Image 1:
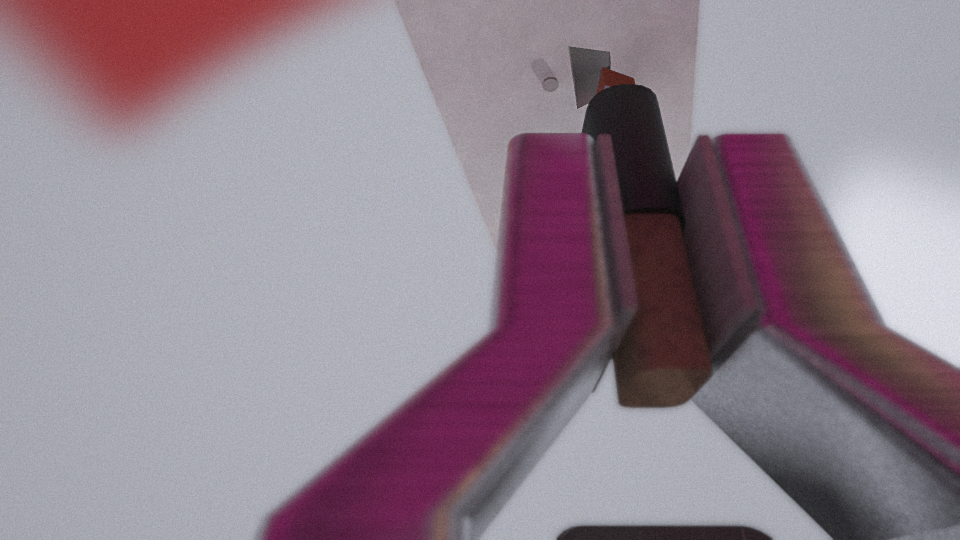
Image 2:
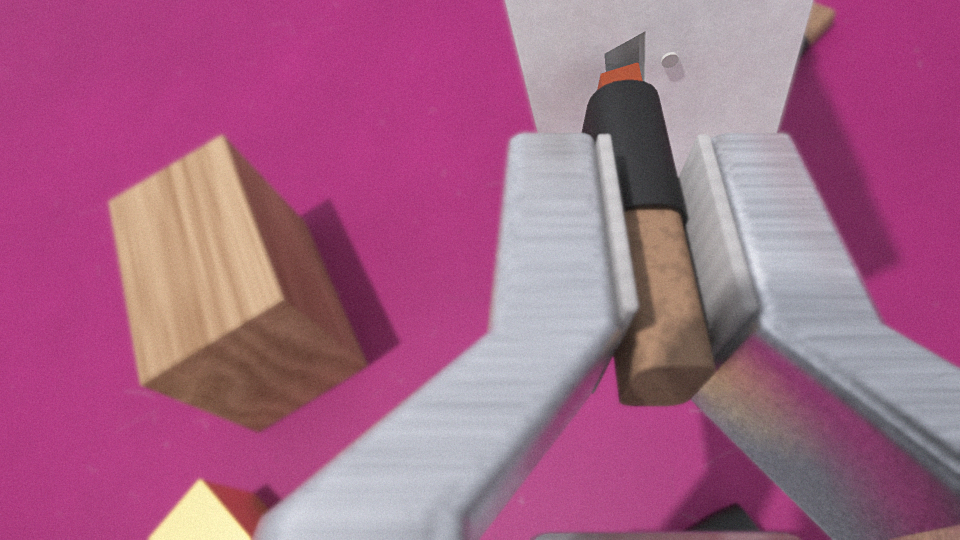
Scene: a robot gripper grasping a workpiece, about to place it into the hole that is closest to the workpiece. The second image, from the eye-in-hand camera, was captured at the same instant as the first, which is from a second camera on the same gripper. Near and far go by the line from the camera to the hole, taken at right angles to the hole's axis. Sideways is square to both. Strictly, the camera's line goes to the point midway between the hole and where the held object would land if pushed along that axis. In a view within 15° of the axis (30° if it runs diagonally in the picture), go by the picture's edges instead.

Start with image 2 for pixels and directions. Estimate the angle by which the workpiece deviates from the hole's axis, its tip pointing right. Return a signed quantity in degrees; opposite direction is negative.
+1.2
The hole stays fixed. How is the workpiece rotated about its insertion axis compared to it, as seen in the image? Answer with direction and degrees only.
clockwise 14.6 degrees
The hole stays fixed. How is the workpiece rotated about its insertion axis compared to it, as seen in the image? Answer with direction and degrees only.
clockwise 14.6 degrees
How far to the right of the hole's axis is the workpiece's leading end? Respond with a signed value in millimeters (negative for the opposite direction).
-2
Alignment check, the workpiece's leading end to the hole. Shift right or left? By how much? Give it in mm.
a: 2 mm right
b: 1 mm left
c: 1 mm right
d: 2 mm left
a
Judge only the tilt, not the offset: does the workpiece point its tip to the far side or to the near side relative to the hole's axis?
Far side
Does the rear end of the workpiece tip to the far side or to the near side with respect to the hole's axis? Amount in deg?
Near side, 2.4 degrees
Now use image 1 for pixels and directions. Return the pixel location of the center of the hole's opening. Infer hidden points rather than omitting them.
(592, 75)
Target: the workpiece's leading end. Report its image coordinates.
(611, 94)
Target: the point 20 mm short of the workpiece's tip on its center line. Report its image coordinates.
(635, 231)
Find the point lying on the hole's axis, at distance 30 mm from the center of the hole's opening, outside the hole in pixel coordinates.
(614, 281)
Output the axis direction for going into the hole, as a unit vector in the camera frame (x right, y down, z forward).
[0.03, -0.84, 0.55]
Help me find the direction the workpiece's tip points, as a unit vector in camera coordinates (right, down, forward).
[0.00, -0.85, 0.52]
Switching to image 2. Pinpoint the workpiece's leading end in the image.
(612, 91)
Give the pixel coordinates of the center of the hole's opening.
(625, 68)
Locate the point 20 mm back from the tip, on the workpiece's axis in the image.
(636, 228)
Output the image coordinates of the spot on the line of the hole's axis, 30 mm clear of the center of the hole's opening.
(675, 285)
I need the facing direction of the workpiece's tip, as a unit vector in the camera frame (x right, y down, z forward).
[0.00, -0.85, 0.52]
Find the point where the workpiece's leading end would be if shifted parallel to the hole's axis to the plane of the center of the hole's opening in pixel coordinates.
(608, 69)
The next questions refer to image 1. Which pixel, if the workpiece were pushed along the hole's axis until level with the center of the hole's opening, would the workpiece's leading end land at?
(609, 75)
